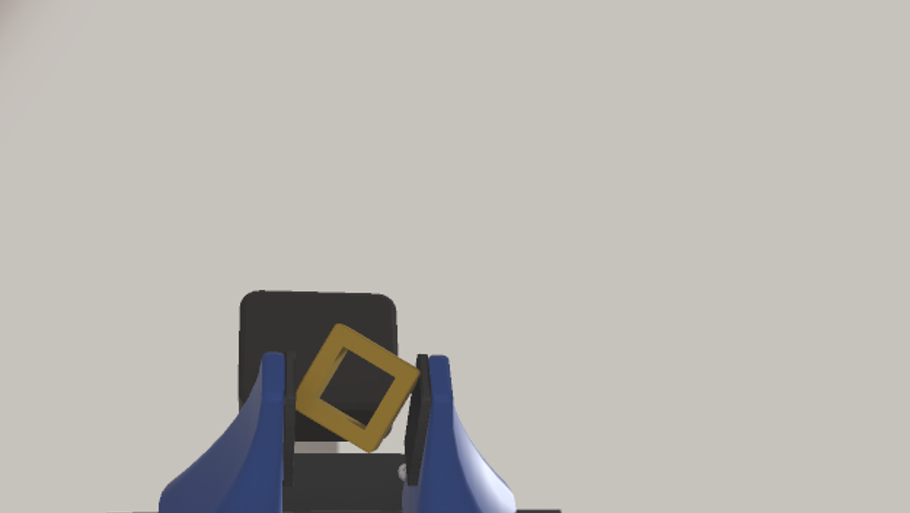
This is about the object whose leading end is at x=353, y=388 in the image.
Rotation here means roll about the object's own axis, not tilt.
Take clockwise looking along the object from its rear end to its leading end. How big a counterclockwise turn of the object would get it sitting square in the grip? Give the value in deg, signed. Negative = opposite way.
-30.2
